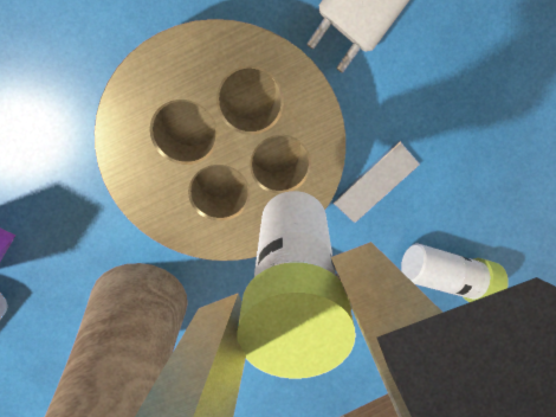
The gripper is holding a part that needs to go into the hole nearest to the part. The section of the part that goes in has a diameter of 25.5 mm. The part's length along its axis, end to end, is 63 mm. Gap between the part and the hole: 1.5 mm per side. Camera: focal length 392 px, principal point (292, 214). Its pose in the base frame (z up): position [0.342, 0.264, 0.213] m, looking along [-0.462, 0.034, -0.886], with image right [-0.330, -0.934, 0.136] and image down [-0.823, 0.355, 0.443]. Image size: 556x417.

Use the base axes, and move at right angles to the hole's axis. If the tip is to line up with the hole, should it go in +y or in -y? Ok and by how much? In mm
-y, 2 mm
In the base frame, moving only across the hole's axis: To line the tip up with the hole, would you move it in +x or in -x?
+x
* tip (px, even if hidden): (294, 218)
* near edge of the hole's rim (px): (272, 138)
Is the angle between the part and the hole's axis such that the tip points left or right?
right
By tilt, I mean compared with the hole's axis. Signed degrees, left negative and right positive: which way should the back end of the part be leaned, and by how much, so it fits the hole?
+7.9°
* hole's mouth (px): (280, 165)
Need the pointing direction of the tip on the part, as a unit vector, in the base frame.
[-0.01, -0.14, -0.99]
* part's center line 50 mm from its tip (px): (295, 304)
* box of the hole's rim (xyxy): [252, 137, 309, 191]
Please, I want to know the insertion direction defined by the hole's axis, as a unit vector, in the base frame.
[0.00, 0.00, -1.00]
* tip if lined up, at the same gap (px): (294, 204)
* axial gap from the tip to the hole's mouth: 46 mm
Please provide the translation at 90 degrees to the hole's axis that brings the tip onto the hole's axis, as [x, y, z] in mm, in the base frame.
[6.0, -2.1, 0.0]
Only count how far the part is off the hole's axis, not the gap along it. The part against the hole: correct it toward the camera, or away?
toward the camera
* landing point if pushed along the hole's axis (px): (281, 177)
